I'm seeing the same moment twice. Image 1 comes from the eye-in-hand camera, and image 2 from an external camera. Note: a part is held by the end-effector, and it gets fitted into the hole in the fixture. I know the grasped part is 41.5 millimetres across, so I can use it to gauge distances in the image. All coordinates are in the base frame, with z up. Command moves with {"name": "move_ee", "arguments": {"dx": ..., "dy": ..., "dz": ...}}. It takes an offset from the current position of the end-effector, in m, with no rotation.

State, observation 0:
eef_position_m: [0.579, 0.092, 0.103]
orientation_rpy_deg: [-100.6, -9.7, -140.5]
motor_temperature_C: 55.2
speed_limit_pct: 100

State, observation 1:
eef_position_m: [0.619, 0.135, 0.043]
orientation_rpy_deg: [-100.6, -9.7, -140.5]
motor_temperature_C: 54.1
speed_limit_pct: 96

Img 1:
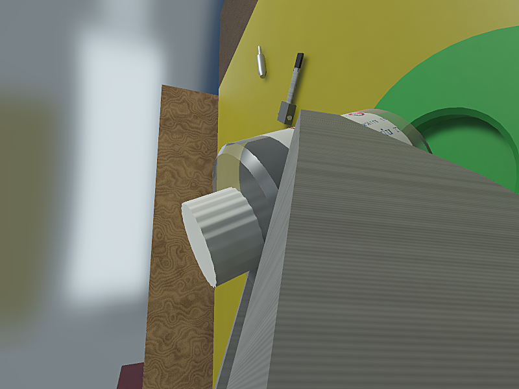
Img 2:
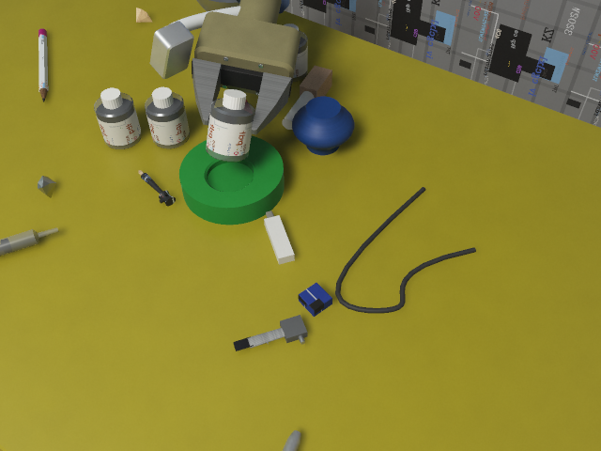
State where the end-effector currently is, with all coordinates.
[0.619, 0.135, 0.043]
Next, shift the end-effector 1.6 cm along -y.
{"name": "move_ee", "arguments": {"dx": 0.000, "dy": -0.016, "dz": 0.000}}
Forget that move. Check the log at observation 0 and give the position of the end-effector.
[0.579, 0.092, 0.103]
